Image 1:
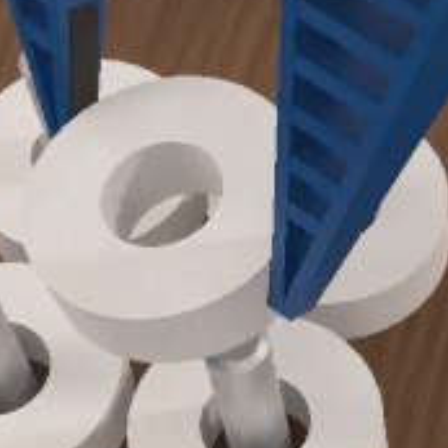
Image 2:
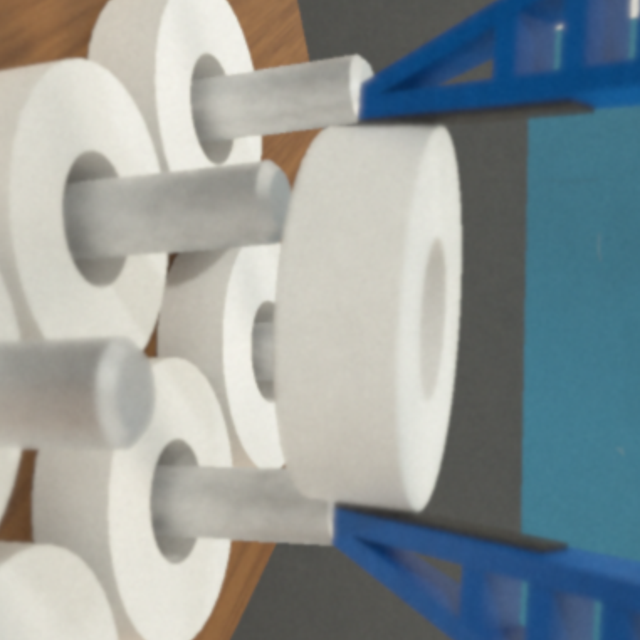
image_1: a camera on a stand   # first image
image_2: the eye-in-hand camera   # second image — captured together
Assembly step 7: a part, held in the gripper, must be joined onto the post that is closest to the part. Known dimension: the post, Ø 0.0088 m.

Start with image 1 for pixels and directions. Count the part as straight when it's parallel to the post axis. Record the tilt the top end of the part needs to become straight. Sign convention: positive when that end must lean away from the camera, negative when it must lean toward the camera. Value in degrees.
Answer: -2°
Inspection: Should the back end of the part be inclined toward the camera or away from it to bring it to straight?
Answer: The back end should be inclined 2° toward the camera.
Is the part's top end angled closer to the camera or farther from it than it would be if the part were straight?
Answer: It's angled farther from the camera.
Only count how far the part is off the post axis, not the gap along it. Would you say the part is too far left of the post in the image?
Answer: Yes
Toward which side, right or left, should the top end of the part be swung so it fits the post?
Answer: right
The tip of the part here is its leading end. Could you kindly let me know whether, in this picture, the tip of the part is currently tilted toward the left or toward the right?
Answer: The tip is tilted toward the right.
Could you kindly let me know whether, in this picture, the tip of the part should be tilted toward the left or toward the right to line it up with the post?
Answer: The tip should be tilted toward the left.
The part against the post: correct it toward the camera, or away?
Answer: toward the camera
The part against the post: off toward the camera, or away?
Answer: away
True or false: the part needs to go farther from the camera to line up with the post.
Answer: False
